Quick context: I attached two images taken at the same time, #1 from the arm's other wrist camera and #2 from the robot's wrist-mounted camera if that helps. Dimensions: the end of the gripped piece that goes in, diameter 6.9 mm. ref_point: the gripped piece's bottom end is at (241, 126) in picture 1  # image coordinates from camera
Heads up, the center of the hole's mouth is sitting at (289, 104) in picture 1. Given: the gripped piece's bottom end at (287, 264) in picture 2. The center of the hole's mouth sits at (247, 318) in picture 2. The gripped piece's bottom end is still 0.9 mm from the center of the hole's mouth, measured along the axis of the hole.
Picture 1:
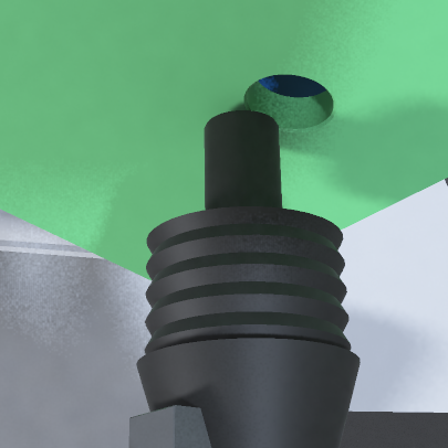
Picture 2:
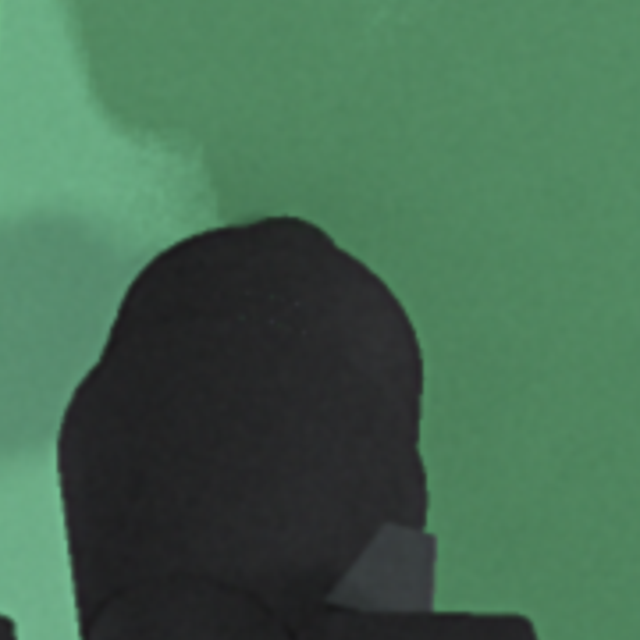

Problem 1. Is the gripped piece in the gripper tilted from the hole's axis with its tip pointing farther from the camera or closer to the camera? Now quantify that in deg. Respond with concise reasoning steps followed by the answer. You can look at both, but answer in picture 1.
If it were straight, the gripped piece would be seen about 53° from end-on
It's seen about 64° from end-on
Its back end leans 64 - 53 = 11° farther from the camera, so its tip points closer to the camera
So: Closer, 11°
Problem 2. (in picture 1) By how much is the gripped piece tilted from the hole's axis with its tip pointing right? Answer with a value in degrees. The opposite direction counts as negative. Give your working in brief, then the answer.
Tip at (241, 126)
20 mm back along its center line: (247, 340)
If it were straight, that would be at (208, 322)
The difference has a component of 41.1 px right
At about 12.22 px/mm, that's 41.1 / 12.22 = 3.4 mm
Its back end leans asin(3.4 / 20) = 10° that way, so its tip points left
So: -10
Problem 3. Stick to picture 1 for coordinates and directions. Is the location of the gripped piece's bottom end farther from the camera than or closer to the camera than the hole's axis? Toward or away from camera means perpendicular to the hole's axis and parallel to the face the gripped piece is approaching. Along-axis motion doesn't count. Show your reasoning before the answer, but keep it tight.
Picture 1: tip at (241, 126), hole at (289, 104)
Picture 2: tip at (287, 264), hole at (247, 318)
Let g be the gap along the axis, d the offset away from picture 1's camera, and s the offset to the right in picture 1
s ≈ -4.1 mm
In picture 1 it looks 2.6 mm out along the axis: 0.78 g + 0.62 d + 0.02 s = 2.6
In picture 2 it looks -2.8 mm out along the axis: 0.59 g - 0.77 d + 0.24 s = -2.8
Solving: g = 1.0 mm, d = 3.1 mm
So: Farther
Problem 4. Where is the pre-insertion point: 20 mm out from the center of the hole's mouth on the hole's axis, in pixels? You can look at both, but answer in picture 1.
(262, 303)
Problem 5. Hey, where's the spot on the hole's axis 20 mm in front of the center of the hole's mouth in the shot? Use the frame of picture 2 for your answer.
(285, 548)
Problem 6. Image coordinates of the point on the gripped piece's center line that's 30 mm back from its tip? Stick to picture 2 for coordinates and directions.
(214, 587)
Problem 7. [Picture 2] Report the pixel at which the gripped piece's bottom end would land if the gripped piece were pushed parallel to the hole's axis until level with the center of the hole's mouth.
(285, 255)
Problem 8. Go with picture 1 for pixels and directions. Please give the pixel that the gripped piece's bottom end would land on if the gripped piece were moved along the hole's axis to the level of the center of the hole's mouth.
(242, 118)
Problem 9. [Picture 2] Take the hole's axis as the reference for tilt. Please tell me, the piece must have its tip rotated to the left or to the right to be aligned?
To the left.
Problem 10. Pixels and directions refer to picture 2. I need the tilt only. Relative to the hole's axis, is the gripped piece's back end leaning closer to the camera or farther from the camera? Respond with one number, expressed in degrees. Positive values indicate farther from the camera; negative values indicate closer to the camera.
-7
